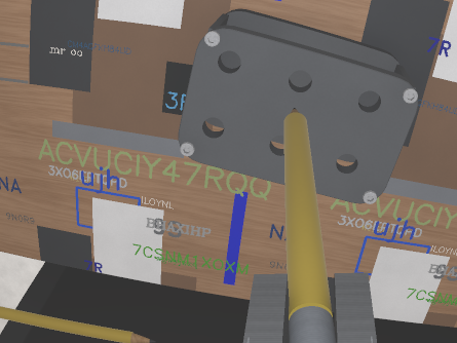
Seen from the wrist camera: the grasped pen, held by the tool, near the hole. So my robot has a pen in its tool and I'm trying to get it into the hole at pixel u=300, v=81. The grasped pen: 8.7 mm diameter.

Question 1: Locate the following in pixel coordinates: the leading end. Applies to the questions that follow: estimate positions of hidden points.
x=294, y=108

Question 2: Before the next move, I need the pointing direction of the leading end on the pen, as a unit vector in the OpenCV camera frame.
[-0.08, -0.49, 0.87]

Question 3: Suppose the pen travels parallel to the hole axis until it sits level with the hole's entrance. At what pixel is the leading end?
x=294, y=105

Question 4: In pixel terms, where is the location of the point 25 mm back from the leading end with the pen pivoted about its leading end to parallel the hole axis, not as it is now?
x=292, y=131

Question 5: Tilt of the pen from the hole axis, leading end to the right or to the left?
Left

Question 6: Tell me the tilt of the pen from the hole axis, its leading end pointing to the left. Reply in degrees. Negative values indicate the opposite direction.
3

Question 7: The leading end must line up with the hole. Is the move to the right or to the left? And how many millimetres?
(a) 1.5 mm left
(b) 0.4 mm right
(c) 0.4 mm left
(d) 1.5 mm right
d

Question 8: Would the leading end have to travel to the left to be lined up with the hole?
No

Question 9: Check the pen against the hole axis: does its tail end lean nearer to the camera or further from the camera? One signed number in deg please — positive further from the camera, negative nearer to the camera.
-1

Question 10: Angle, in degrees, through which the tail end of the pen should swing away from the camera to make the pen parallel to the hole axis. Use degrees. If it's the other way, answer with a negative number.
1

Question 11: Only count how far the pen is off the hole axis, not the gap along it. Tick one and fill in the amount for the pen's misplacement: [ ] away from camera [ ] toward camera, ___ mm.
Away from camera, 10.4 mm

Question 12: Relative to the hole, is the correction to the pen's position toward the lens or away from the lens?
Toward the lens

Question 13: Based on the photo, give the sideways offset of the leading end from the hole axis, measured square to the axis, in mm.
10.5
